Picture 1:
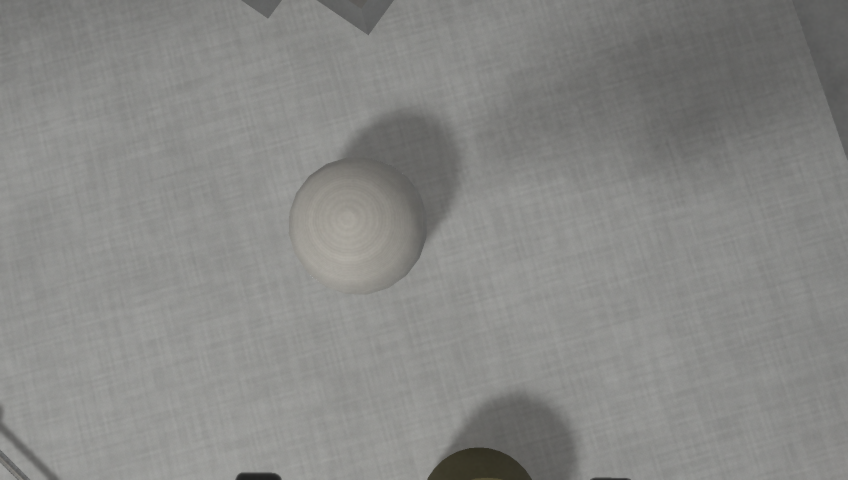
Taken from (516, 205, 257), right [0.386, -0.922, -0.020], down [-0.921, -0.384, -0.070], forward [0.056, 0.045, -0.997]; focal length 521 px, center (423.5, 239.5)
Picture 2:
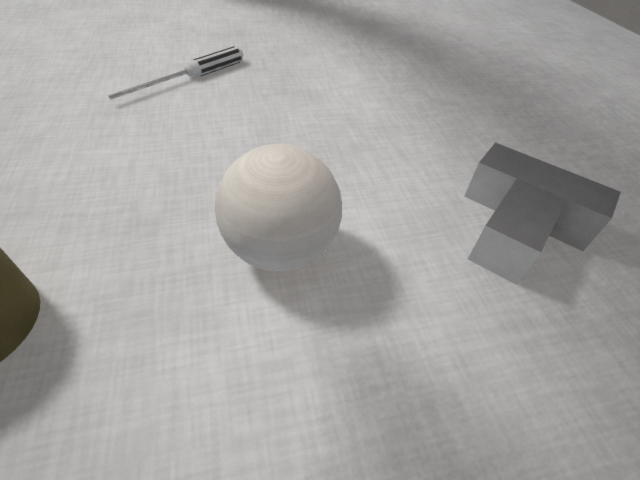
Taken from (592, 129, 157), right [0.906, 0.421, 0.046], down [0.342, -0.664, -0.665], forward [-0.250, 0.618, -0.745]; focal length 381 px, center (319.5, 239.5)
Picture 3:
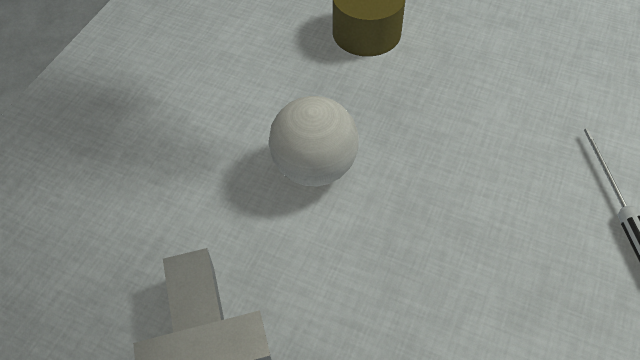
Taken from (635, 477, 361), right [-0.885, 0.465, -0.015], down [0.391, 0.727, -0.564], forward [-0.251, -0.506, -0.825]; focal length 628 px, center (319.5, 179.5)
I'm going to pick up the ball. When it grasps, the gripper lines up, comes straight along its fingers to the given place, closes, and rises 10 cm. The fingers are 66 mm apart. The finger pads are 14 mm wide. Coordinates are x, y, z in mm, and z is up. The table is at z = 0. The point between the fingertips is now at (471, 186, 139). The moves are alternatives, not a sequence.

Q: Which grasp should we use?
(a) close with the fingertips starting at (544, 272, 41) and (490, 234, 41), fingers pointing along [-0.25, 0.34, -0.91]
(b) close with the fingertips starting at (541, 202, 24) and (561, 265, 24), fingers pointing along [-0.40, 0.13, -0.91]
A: (a)

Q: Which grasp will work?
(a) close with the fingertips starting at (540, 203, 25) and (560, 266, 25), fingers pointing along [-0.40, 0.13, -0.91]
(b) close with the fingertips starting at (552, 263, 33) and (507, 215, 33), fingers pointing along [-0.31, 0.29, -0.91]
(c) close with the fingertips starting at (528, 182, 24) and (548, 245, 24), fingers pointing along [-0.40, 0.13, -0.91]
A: (b)

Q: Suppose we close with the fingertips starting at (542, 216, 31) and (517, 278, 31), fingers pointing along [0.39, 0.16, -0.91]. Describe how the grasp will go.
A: It's held firmly, and lifts cleanly.

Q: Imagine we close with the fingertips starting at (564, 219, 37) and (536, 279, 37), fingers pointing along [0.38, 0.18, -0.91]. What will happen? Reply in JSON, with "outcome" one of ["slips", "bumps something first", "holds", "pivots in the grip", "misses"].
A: {"outcome": "slips"}

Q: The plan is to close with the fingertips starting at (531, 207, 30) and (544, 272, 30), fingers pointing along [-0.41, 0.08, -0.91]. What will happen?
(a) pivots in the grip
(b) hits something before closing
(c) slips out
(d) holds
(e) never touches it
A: d
